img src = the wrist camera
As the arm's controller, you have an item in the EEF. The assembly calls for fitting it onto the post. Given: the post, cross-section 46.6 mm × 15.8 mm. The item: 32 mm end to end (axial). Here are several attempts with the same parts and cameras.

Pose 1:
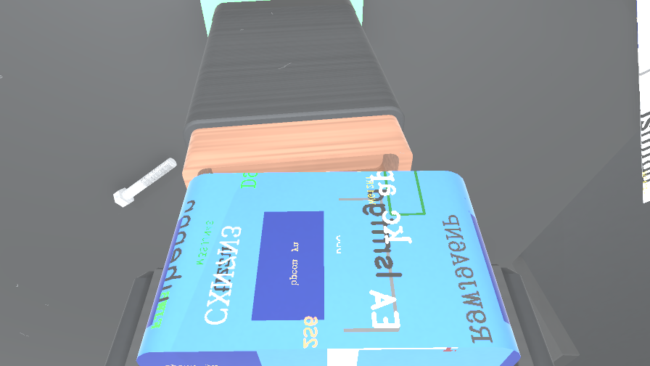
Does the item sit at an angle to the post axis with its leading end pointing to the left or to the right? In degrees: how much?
right, 6°
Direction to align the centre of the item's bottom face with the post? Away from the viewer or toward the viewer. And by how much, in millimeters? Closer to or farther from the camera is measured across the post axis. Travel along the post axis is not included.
toward, 1.0 mm
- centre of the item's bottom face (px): [326, 208]
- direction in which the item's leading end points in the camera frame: [-0.01, -0.74, 0.67]

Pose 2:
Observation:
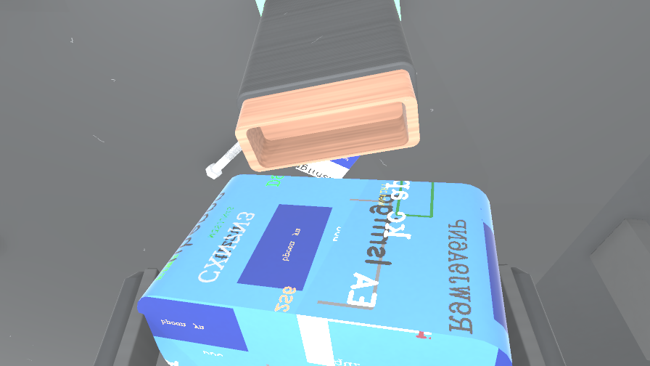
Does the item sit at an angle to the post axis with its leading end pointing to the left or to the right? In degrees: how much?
right, 13°
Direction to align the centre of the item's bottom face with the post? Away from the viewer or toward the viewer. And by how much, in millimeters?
away, 0.7 mm
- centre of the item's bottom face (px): [350, 221]
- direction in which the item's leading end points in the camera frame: [0.24, -0.56, 0.79]

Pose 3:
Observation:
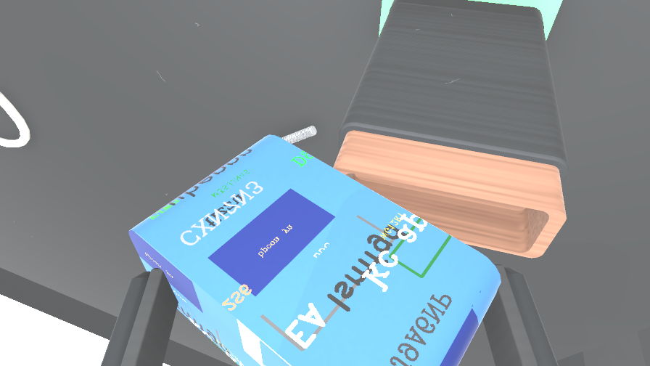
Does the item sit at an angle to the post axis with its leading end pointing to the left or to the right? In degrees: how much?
right, 22°
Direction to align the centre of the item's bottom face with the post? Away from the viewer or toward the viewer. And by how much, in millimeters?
away, 3.1 mm
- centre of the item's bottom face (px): [361, 224]
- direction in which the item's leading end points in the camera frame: [0.61, -0.55, 0.57]

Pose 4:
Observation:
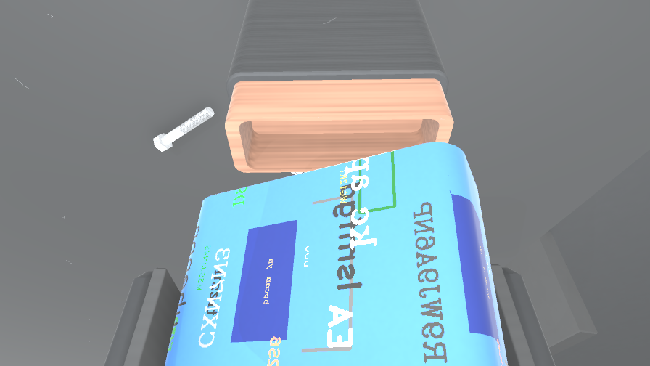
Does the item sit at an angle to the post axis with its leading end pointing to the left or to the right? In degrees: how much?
right, 4°
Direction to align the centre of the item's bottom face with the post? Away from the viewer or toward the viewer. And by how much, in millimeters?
toward, 2.0 mm
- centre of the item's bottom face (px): [331, 199]
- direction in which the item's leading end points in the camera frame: [0.05, -0.85, 0.52]

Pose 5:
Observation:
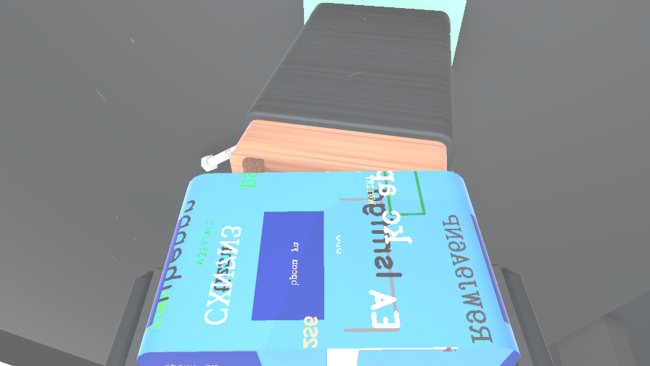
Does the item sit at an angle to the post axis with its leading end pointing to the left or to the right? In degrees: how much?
left, 13°
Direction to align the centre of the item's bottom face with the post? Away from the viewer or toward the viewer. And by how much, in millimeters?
away, 2.7 mm
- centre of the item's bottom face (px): [326, 208]
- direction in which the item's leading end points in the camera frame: [-0.01, -0.74, 0.67]

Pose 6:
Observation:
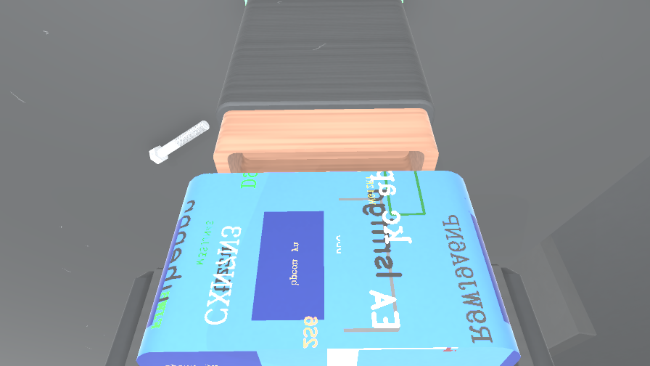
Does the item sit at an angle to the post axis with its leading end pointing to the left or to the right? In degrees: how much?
0°
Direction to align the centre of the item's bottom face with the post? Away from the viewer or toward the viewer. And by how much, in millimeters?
0.0 mm
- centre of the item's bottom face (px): [326, 208]
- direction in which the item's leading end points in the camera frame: [-0.01, -0.74, 0.67]
